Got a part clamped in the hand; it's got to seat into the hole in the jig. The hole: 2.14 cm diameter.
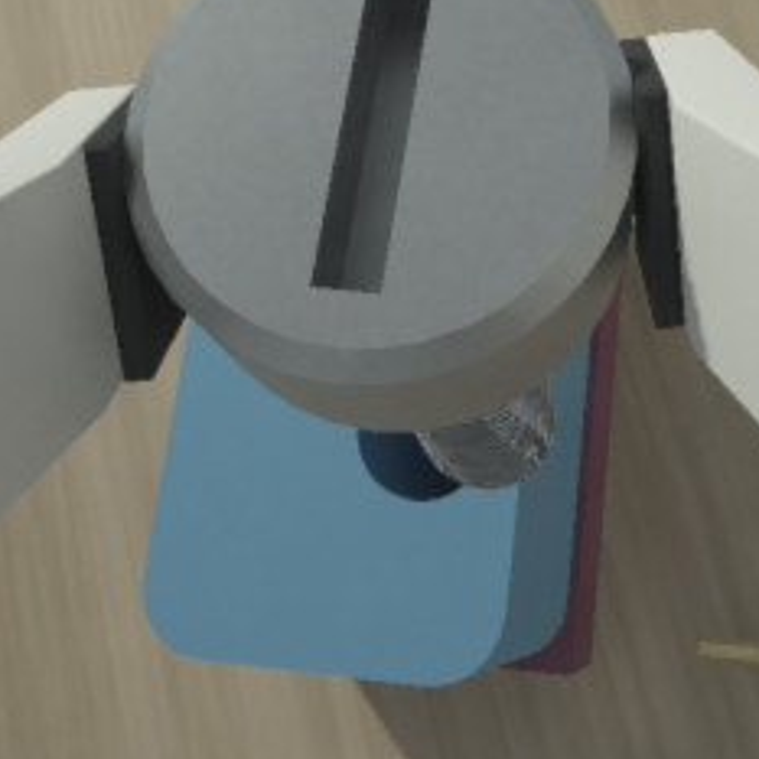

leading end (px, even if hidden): [490, 423]
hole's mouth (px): [424, 430]
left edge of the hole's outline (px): [357, 430]
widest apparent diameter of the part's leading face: 125 px
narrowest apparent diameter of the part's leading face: 120 px
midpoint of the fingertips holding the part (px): [405, 168]
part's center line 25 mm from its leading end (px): [477, 388]
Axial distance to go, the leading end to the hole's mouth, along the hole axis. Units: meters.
Can't tell exactly when looking along the axis: roughly 0.0000 to 0.0200 m. A look from the side would settle it.
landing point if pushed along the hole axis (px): [503, 431]
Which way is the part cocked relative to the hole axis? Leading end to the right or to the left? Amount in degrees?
6° left
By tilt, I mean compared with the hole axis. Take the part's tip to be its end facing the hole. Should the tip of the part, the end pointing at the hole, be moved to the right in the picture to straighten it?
Yes
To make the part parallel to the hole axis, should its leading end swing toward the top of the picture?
yes
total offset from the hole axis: 0.0126 m
